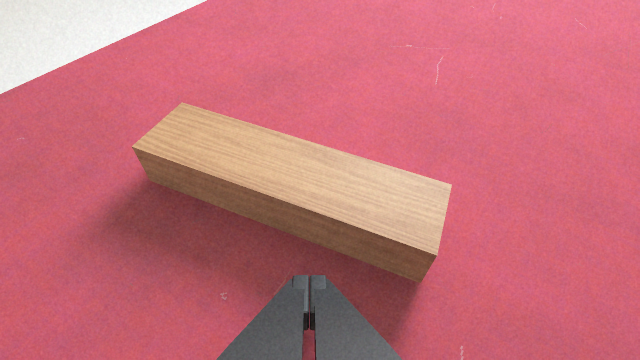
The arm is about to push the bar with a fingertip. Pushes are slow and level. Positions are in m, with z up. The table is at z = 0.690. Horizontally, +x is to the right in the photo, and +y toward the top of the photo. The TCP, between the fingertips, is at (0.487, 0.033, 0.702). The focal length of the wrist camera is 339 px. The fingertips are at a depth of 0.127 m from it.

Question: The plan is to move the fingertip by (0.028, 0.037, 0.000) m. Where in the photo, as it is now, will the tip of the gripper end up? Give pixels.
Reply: (373, 204)

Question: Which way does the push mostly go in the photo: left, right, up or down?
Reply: up

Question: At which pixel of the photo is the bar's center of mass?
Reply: (287, 182)

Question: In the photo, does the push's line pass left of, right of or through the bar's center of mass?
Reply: Right of it

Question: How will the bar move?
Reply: It slides, and turns counterclockwise by about 20° (seen from above).

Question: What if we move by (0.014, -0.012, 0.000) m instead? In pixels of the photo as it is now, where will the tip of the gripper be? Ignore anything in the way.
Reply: (348, 315)

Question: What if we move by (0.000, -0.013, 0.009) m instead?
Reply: (308, 310)
